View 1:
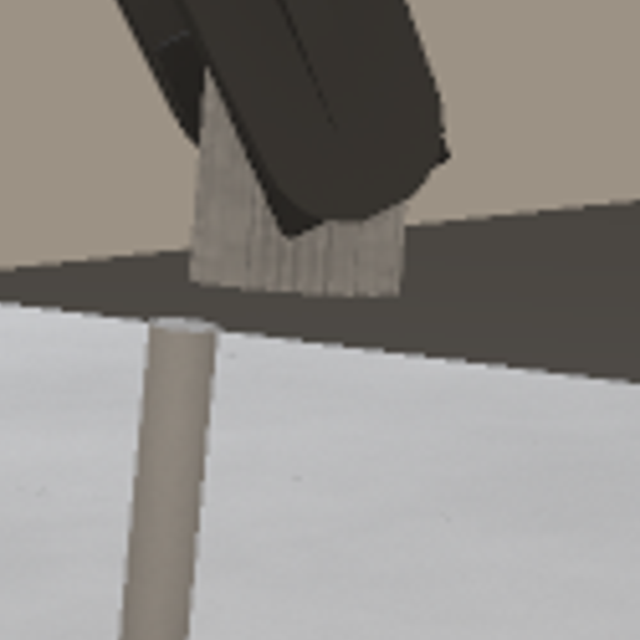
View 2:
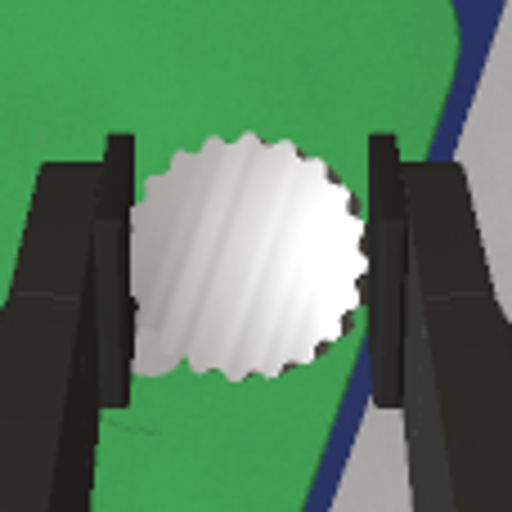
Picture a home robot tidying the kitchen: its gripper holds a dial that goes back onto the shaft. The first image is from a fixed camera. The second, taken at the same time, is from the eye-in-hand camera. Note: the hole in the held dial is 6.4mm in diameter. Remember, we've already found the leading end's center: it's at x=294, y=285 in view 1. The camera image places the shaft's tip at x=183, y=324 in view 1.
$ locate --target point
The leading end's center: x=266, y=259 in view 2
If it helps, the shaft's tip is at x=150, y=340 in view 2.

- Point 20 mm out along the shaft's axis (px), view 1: x=205, y=102
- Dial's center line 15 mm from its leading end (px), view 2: x=248, y=257
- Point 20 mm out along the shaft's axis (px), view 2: x=138, y=349
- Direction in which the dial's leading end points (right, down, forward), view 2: [0.09, 0.20, 0.97]
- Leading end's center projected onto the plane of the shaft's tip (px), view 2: x=266, y=260
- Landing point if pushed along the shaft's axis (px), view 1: x=288, y=349
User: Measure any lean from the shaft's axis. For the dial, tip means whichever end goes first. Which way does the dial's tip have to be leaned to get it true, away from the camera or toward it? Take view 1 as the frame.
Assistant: Away
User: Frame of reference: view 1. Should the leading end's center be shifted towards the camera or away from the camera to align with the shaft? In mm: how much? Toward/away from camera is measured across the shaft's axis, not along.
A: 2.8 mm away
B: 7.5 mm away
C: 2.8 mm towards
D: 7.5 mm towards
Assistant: B
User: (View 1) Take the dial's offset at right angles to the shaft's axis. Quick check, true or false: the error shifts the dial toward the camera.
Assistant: True
